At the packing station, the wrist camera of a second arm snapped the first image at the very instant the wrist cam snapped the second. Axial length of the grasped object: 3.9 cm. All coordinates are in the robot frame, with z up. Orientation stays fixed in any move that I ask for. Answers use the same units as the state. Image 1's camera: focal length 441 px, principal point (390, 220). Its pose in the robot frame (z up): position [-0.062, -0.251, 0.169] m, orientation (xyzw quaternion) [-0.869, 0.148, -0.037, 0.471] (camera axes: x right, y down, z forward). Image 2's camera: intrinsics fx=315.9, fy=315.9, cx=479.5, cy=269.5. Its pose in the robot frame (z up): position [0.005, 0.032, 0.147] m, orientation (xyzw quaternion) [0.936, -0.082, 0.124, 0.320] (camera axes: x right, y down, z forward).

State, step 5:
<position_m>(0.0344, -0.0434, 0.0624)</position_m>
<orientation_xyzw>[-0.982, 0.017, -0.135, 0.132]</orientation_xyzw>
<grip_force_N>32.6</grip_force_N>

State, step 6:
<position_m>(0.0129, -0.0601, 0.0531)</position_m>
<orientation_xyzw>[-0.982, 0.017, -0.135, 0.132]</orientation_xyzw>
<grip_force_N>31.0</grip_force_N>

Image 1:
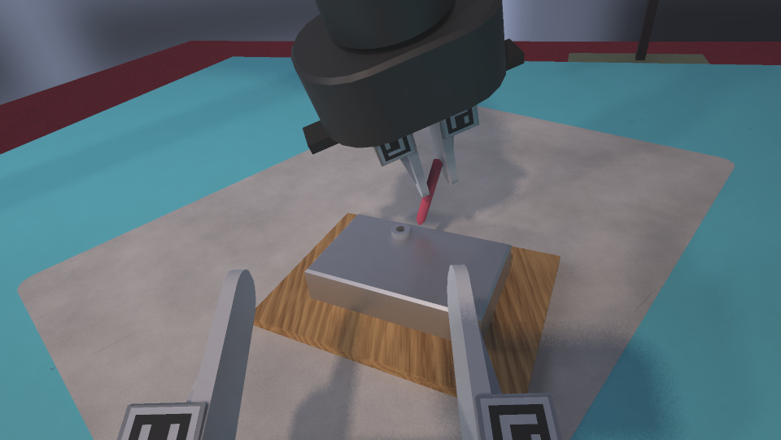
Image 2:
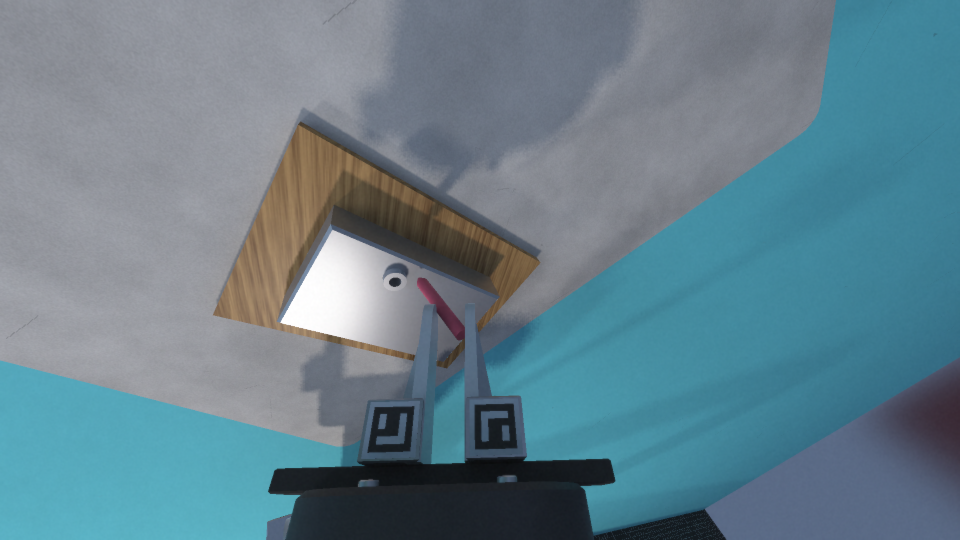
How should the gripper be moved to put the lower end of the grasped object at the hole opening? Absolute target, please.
(0.0021, -0.0592, 0.0522)
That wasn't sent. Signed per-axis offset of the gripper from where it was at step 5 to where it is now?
(-0.0215, -0.0167, -0.0093)
